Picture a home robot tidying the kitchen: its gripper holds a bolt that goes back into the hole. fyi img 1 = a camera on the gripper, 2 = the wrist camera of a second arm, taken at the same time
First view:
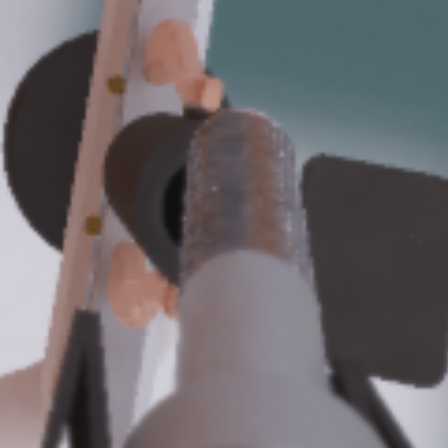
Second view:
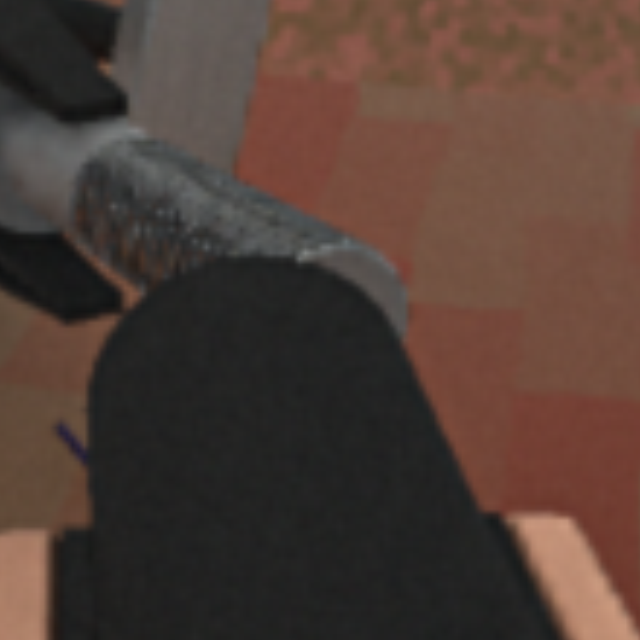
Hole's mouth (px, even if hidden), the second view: [250, 405]
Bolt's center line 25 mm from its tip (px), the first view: [244, 224]
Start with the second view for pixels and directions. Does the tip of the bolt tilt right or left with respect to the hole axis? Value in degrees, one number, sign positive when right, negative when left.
19
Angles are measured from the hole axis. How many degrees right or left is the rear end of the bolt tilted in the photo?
19° left.
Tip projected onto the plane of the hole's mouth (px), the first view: [226, 151]
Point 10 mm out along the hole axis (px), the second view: [237, 353]
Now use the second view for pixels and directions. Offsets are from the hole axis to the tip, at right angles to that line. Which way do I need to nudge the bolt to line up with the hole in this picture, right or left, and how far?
Left, 9 mm
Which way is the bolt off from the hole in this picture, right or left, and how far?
Right, 9 mm
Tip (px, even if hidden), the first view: [241, 157]
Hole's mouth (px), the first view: [215, 210]
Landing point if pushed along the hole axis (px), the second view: [363, 398]
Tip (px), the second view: [336, 329]
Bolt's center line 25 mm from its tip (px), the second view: [223, 258]
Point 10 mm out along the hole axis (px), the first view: [225, 216]
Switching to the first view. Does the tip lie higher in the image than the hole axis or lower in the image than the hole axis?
Higher
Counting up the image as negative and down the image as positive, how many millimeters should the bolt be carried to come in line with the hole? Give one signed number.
+9 mm
